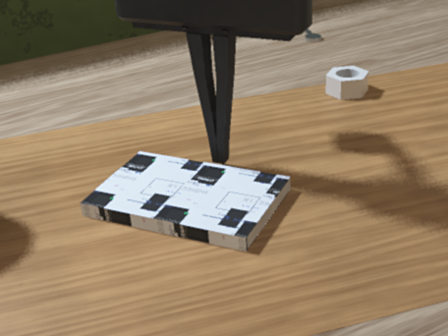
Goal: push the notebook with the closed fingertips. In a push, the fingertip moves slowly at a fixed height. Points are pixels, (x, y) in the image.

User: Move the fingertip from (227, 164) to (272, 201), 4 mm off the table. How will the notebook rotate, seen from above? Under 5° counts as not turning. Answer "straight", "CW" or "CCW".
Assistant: CW
